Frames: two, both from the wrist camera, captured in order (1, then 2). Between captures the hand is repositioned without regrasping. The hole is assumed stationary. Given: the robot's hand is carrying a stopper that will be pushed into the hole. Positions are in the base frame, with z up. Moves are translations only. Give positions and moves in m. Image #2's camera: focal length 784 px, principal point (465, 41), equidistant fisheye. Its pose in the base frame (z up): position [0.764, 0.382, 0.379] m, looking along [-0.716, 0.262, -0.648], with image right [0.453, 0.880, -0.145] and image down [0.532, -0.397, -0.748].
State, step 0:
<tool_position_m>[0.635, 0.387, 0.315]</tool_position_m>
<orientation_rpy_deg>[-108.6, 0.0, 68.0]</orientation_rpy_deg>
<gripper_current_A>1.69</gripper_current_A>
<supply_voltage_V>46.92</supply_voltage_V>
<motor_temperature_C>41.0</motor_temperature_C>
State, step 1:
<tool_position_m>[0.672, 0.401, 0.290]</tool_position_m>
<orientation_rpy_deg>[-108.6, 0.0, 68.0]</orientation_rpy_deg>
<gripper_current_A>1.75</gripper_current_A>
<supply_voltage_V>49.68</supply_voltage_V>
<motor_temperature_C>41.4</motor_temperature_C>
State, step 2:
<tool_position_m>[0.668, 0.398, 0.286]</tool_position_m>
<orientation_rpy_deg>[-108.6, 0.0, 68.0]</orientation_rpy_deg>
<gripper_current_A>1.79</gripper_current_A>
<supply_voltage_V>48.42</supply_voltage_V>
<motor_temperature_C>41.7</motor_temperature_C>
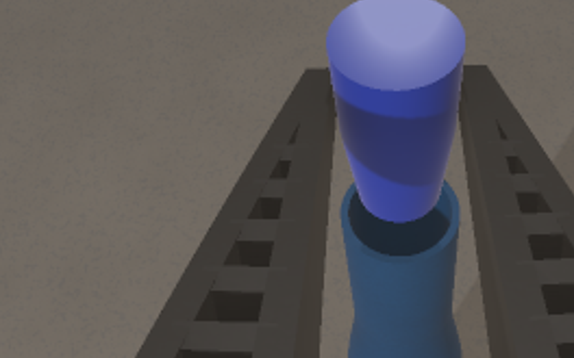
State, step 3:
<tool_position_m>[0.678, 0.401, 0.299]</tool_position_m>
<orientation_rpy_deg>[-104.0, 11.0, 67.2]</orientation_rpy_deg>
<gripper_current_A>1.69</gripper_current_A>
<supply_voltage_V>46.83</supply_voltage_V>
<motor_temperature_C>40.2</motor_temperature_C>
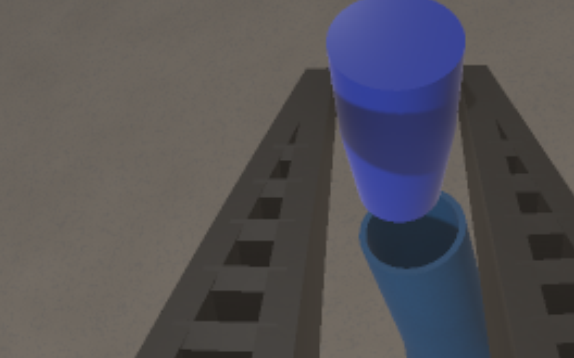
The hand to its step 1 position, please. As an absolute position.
[0.672, 0.401, 0.290]
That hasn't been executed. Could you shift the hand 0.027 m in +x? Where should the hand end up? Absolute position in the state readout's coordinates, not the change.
[0.705, 0.401, 0.299]
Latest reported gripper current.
1.69 A
